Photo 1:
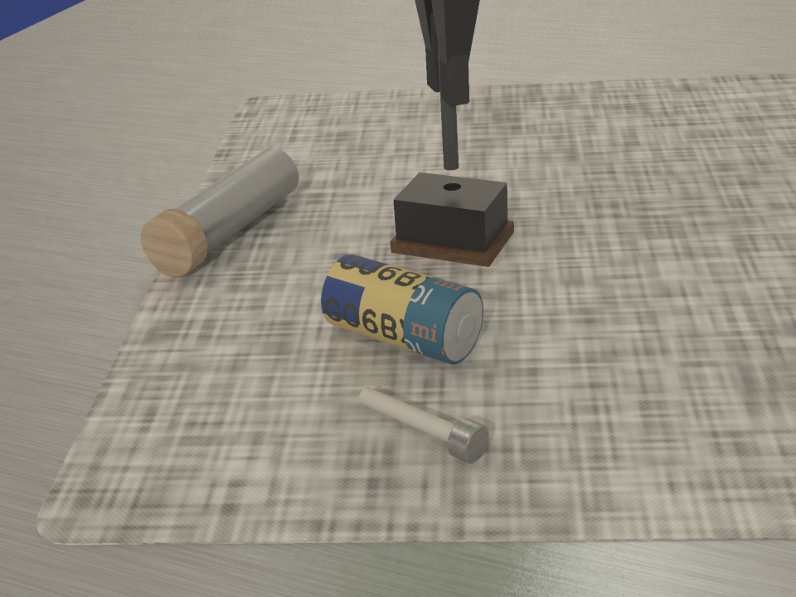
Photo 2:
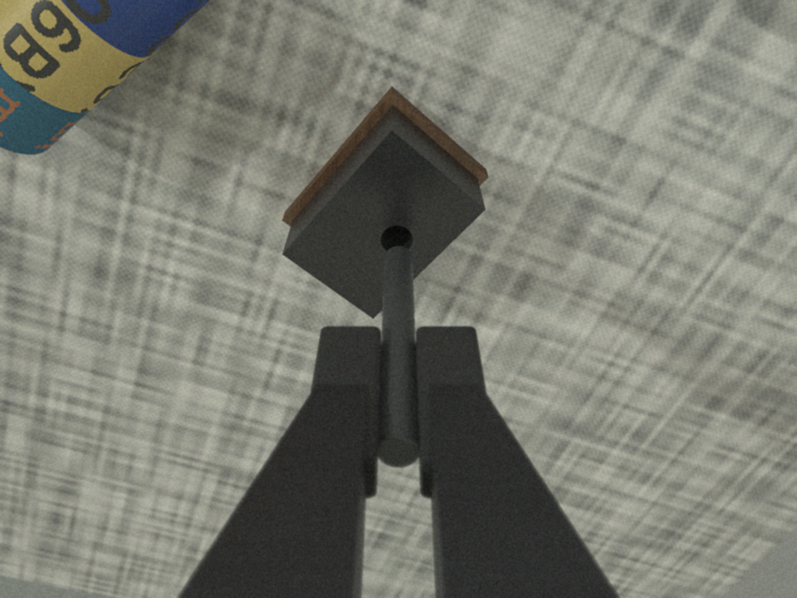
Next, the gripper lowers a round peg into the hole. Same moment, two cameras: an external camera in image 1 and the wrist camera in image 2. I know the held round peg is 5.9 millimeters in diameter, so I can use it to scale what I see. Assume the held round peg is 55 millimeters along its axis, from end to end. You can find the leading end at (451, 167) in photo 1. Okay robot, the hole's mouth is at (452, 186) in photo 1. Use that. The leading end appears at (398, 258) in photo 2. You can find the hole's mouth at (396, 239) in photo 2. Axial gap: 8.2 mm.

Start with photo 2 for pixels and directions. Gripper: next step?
It's lined up and straight, so push it straight in.
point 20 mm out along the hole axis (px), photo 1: (449, 139)
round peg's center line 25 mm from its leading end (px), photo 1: (448, 106)
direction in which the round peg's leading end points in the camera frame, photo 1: [0.07, 0.86, 0.51]
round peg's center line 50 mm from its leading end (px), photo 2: (398, 427)
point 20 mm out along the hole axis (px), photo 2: (396, 288)
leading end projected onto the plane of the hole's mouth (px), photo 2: (398, 240)
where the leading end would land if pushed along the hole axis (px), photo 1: (452, 186)

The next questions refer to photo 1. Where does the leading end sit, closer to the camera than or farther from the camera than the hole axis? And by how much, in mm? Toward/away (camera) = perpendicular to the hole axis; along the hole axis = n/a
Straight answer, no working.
farther, 0.4 mm
